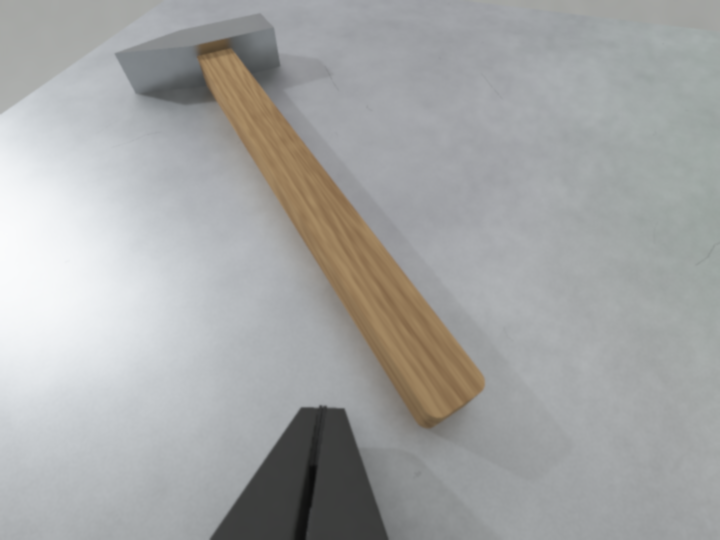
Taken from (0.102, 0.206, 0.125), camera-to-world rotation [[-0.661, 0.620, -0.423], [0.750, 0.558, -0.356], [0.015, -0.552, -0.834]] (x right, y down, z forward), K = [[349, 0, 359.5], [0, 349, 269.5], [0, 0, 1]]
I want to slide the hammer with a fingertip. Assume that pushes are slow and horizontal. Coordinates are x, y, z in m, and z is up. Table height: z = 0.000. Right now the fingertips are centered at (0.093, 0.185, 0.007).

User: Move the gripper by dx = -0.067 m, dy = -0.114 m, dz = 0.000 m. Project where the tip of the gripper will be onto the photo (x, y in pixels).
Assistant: (255, 157)

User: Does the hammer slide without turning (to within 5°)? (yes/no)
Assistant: yes

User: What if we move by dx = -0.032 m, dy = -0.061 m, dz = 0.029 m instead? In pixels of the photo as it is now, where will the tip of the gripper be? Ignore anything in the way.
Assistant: (256, 204)

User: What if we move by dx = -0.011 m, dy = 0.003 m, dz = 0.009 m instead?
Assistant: (355, 395)

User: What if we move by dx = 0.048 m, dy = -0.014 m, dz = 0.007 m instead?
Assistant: (144, 533)

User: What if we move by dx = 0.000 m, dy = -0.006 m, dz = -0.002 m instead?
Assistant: (310, 411)

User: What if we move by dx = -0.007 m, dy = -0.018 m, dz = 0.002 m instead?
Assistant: (299, 367)
